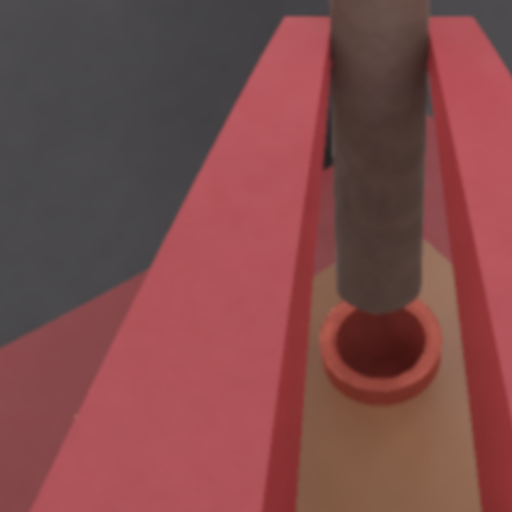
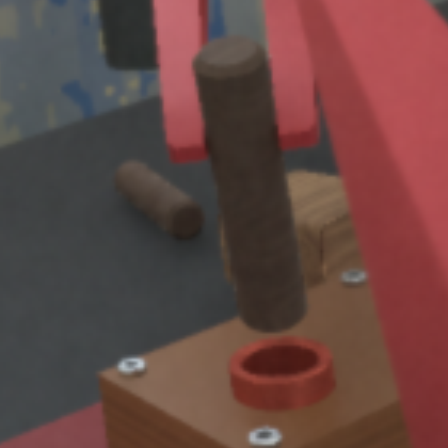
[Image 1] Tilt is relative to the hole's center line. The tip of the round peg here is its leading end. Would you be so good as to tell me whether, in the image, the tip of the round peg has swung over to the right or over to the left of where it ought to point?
It has swung 2° over to the left.

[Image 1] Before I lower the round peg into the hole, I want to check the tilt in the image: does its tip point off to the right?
No

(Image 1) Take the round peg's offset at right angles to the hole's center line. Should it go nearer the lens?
Yes

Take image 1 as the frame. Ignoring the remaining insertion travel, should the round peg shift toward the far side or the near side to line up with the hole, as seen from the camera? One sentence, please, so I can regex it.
It should shift toward the near side.

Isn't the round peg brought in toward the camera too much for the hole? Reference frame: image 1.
No

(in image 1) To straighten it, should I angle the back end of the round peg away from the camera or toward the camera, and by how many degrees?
Toward the camera, 17 degrees
